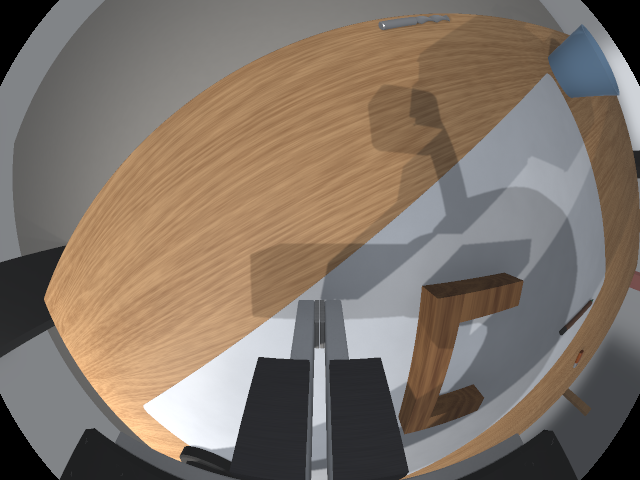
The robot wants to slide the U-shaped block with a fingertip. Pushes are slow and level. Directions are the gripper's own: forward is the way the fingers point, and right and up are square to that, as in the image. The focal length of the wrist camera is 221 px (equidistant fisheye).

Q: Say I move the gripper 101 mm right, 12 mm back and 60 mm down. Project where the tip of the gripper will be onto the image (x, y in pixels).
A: (451, 371)

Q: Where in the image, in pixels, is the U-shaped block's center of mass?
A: (447, 367)

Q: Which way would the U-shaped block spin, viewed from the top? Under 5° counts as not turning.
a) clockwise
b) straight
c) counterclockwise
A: b

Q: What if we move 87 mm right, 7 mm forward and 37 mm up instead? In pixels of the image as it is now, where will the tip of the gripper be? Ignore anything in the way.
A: (465, 246)

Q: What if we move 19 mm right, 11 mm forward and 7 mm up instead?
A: (351, 292)

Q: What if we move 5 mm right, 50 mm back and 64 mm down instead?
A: (328, 440)

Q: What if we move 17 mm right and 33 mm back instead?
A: (358, 358)
